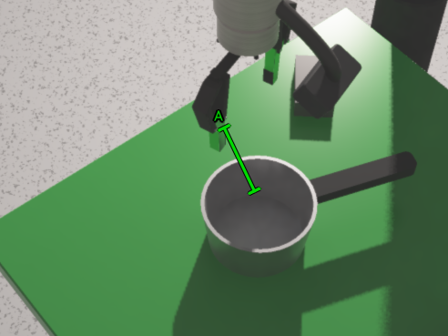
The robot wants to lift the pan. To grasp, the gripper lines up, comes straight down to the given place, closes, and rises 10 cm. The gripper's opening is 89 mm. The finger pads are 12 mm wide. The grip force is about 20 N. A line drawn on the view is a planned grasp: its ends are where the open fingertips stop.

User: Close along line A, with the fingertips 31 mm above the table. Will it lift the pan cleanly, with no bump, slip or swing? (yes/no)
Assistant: yes
